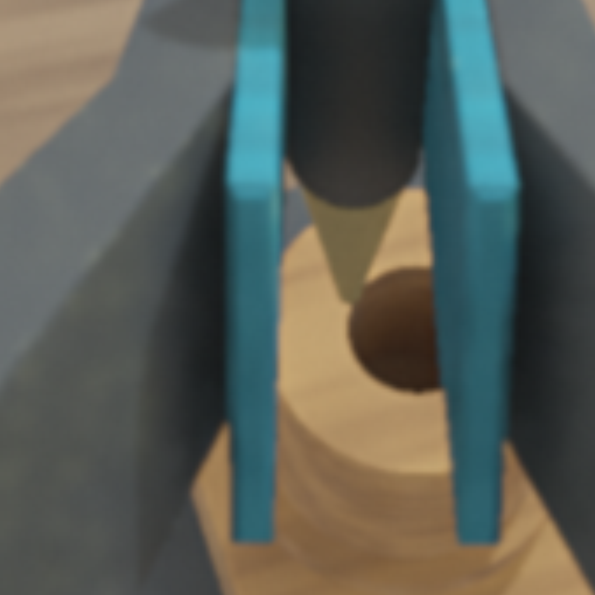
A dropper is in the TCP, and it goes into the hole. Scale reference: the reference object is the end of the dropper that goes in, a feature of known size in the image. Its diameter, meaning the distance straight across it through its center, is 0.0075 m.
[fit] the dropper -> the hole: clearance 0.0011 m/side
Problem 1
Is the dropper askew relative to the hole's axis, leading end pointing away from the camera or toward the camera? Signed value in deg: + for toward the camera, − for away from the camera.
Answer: 7
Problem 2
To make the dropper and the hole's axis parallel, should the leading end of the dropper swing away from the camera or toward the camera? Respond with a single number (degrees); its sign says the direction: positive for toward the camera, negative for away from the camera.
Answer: -7
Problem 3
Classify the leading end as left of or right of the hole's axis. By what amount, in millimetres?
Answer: Left, 4.8 mm
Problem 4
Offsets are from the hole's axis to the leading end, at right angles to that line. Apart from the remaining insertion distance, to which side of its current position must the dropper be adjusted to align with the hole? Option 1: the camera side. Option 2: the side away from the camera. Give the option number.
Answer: 2
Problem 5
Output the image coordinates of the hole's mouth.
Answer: x=416, y=329
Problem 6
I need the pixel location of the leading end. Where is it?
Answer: x=348, y=294
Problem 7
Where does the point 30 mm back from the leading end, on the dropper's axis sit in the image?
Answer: x=357, y=33
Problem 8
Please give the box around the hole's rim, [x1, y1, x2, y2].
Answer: [346, 265, 485, 394]
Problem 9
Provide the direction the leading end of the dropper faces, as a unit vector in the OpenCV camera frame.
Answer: [0.00, 0.59, 0.81]
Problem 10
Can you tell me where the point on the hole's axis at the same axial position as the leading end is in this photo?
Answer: x=420, y=293
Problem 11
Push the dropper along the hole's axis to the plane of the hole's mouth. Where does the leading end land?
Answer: x=346, y=330
